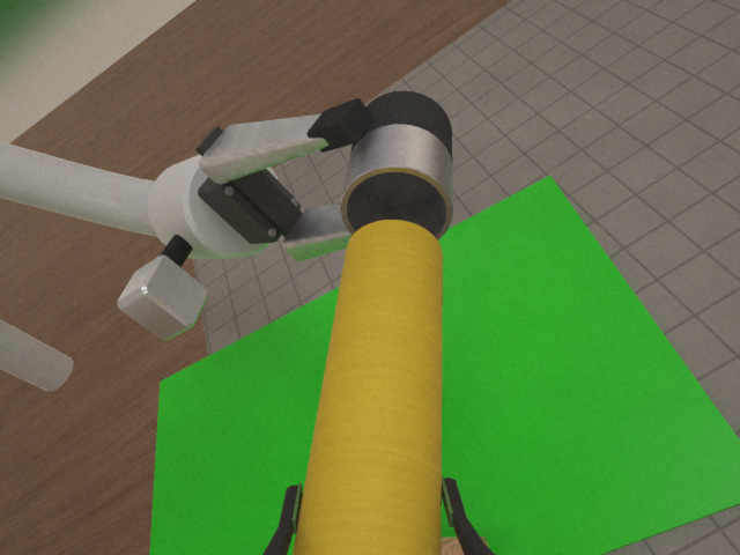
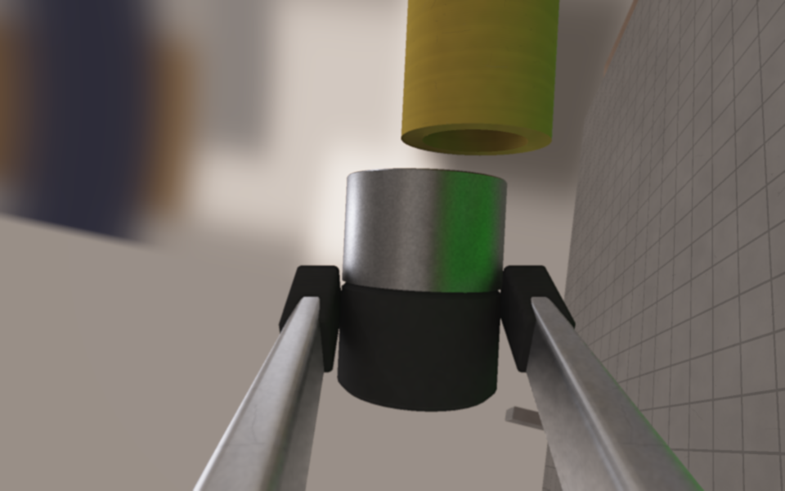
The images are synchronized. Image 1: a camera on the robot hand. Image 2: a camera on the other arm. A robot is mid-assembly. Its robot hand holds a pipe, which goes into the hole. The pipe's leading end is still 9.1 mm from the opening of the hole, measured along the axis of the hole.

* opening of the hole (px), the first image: [396, 213]
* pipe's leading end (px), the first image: [394, 256]
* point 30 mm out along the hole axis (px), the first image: [390, 270]
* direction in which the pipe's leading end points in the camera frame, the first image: [0.09, -0.72, 0.69]
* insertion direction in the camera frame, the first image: [0.09, -0.72, 0.69]
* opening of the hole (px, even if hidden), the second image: [426, 180]
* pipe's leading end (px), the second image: [474, 141]
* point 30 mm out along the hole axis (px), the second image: [431, 67]
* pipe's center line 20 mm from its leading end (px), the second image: [478, 61]
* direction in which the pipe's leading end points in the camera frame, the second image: [-0.05, 1.00, 0.01]
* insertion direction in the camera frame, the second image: [-0.05, 1.00, 0.01]
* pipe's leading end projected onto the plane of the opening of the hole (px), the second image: [472, 178]
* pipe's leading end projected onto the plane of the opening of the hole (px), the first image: [395, 240]

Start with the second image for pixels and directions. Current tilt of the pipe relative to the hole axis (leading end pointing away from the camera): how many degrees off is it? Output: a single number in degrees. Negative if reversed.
0.1

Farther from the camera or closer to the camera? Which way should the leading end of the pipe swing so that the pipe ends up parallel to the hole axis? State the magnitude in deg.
0.1° closer

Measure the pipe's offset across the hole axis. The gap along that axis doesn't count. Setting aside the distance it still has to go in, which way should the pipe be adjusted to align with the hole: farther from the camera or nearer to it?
Farther
